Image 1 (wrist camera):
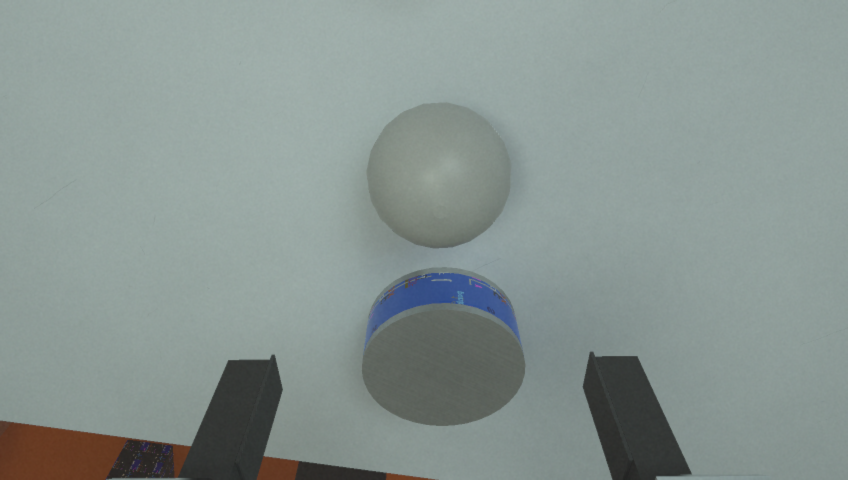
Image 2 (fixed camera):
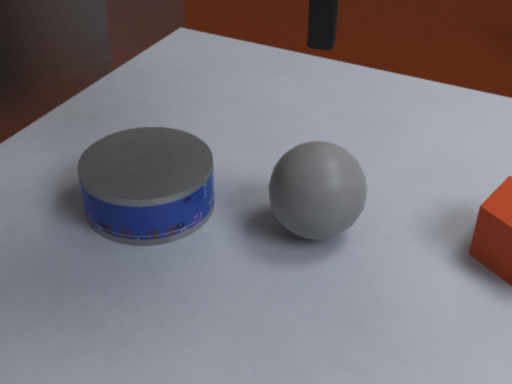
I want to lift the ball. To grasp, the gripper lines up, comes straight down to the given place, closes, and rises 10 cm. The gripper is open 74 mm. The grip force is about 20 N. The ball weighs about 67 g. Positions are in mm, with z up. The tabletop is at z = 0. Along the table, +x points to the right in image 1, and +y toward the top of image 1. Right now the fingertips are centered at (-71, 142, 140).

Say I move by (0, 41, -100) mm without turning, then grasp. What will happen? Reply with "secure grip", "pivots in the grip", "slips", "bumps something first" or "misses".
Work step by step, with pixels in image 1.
Open fingertips: (327, 83) and (533, 79)
Their height above the table: 40 mm
Way in: clear.
Between the pads: nothing. They close 9 mm to the side of it.
Answer: misses

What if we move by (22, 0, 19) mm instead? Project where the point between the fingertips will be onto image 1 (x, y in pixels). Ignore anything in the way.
(538, 439)

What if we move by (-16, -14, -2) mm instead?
(369, 402)
